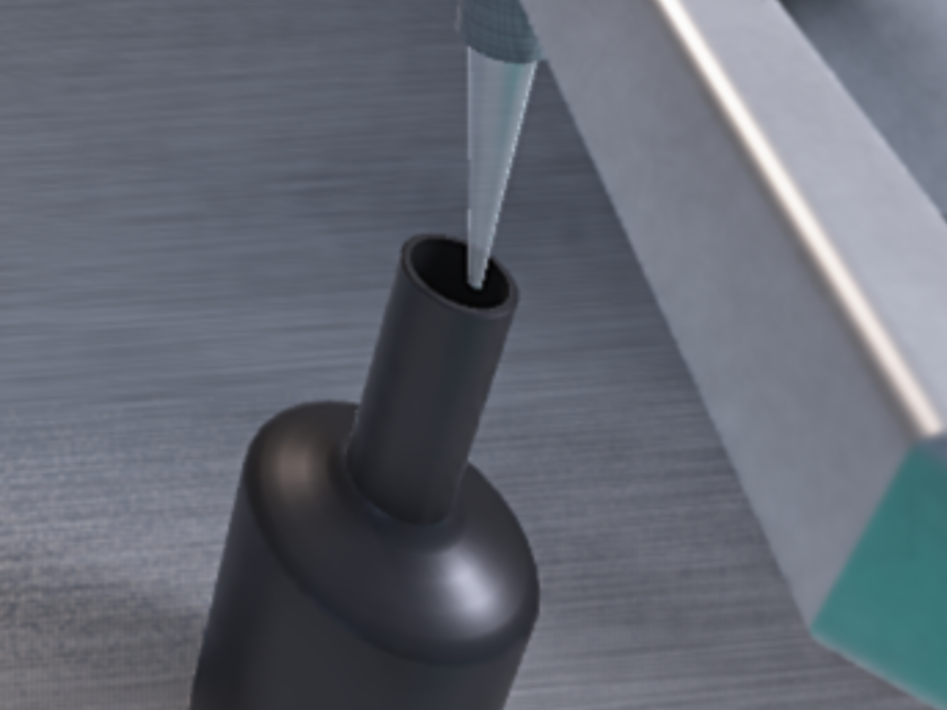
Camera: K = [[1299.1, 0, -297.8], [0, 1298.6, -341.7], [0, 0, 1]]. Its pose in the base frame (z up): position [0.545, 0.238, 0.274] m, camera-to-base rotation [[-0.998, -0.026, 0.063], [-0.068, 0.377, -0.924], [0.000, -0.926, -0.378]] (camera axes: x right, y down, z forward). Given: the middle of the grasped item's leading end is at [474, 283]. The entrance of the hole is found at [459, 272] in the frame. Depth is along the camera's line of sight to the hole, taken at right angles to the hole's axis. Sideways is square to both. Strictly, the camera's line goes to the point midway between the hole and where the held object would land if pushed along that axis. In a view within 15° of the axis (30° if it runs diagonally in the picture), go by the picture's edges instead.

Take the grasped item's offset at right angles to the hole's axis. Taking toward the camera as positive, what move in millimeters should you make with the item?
-4.0 mm
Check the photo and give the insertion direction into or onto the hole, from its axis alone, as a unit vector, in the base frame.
[0.00, 0.00, -1.00]
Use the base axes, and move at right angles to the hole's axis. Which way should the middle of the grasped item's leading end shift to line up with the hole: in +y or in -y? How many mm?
4.5 mm -y
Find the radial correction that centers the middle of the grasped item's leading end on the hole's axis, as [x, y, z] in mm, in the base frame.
[-0.5, -4.5, 0.0]
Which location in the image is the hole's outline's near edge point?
[450, 301]
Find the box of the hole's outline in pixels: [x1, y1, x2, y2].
[410, 238, 509, 309]
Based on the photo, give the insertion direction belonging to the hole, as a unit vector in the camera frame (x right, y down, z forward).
[0.00, 0.93, 0.38]
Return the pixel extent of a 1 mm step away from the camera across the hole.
4.5
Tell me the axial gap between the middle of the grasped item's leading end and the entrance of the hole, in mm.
2.8
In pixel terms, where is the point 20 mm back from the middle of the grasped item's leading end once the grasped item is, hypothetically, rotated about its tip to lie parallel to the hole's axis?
[507, 174]
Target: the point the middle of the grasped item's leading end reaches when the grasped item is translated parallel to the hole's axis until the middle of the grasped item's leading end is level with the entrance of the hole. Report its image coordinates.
[470, 297]
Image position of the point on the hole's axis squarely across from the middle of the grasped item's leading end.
[463, 258]
